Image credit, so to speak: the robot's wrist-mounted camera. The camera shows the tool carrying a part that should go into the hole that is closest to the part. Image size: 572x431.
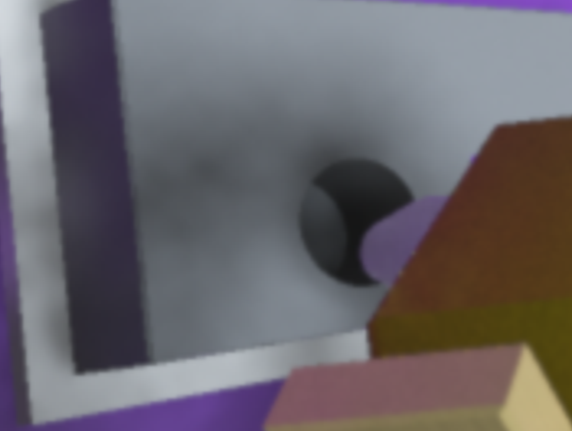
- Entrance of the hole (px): (362, 222)
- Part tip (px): (386, 251)
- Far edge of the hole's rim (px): (418, 211)
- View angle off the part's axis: 41.7°
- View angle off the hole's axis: 32.9°
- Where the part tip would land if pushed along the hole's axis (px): (343, 259)

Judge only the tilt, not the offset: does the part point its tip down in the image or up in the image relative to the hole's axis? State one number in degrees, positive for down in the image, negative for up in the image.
-6.7

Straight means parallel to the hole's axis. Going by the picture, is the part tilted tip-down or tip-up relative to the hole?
tip-up

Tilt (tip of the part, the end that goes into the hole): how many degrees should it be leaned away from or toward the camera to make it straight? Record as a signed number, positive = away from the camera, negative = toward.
7.6°

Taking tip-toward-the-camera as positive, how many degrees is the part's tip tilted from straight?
7.6 degrees

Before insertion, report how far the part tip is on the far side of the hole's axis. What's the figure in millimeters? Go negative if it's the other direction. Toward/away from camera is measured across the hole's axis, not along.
-4.2

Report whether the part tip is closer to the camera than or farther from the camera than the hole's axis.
Closer
